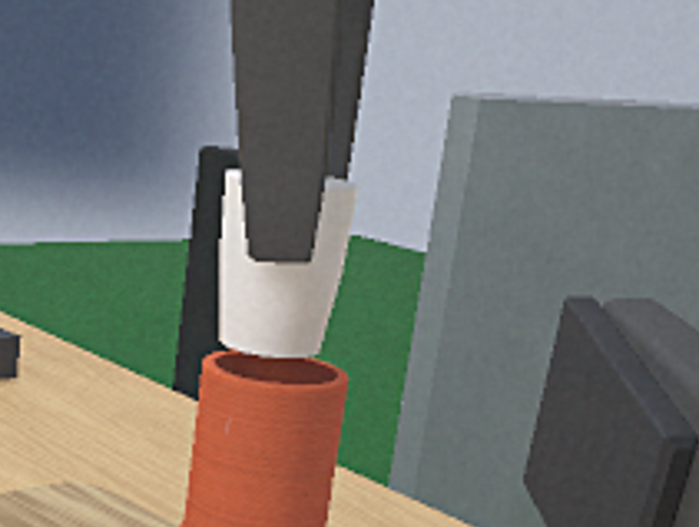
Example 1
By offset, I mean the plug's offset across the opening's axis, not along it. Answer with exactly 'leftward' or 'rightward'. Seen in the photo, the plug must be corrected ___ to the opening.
rightward
